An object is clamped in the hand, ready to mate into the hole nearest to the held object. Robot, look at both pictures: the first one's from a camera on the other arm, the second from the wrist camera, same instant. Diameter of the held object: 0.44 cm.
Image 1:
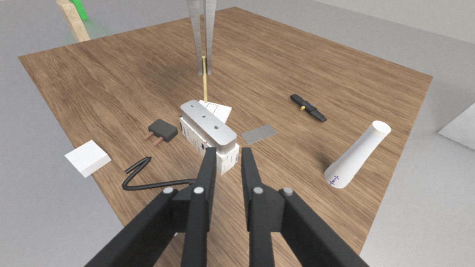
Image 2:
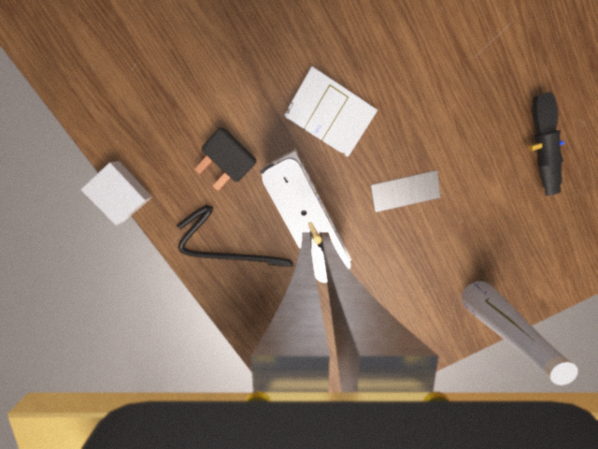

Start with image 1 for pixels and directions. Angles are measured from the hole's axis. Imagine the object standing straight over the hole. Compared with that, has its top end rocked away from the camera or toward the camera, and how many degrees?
Away from the camera, 7.8 degrees.
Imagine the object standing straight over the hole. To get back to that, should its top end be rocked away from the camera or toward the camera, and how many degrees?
Toward the camera, 7.8 degrees.
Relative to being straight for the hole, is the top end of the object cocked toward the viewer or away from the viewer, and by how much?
Away from the viewer, 7.8°
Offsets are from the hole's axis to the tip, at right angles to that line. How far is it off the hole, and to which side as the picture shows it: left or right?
4.3 mm to the right
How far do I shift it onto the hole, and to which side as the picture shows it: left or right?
4.3 mm to the left
